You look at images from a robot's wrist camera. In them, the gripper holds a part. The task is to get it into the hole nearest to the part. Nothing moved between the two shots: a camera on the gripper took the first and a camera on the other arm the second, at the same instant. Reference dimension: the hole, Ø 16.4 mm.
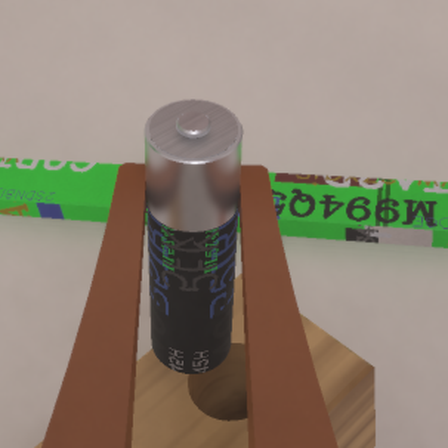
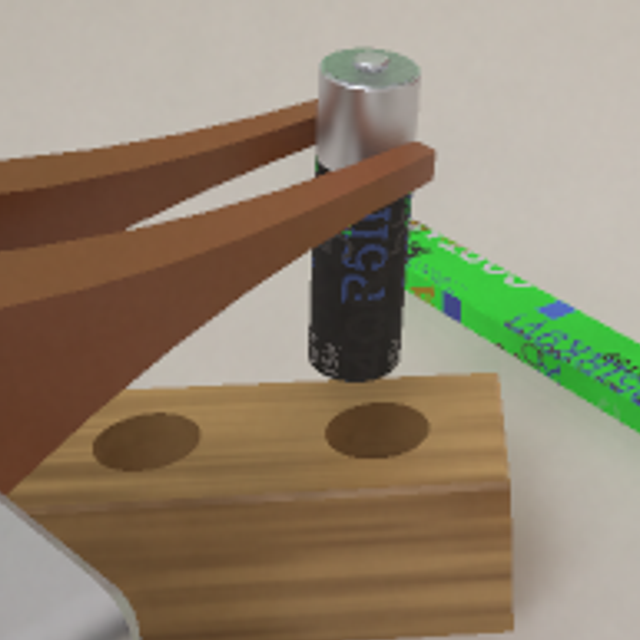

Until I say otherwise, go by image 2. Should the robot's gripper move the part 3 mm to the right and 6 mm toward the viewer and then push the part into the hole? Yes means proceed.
No. Swing the part's top 6 degrees to the left and 6 degrees away from the viewer, pivoting on its tip. Then make that move, and push it straight in.
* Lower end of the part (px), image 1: (191, 340)
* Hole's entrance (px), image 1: (231, 380)
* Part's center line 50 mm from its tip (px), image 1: (193, 128)
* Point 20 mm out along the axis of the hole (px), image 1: (219, 312)
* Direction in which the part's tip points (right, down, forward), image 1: [0.02, 0.79, 0.62]
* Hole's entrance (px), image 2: (377, 429)
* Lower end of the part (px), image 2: (354, 357)
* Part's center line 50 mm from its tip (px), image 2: (370, 66)
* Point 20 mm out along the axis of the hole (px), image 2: (370, 318)
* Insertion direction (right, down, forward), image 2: [0.00, 0.90, 0.43]
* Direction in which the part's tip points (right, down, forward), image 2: [-0.12, 0.86, 0.49]
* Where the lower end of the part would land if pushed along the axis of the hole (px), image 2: (357, 412)
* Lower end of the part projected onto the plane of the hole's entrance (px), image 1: (198, 373)
